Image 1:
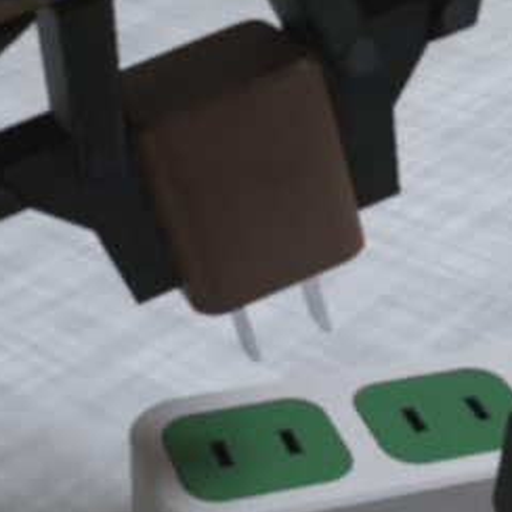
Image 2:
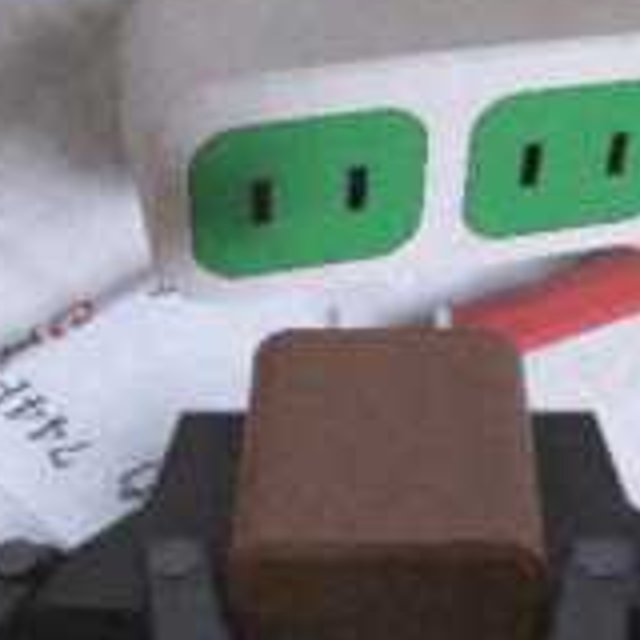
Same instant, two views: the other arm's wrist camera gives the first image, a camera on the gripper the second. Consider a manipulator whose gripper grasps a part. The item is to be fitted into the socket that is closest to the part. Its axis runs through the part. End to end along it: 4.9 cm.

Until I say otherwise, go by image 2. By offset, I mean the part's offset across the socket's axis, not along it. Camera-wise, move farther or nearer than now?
Nearer
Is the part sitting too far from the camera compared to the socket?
Yes
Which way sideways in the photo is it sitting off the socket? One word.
right
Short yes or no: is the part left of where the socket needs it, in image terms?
No
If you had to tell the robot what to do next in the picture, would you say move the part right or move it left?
I'd say move it left.
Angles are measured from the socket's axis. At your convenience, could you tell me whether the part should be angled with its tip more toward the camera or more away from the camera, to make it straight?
Toward
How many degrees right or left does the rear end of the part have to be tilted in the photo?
13° right.
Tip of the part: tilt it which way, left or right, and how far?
13° to the left
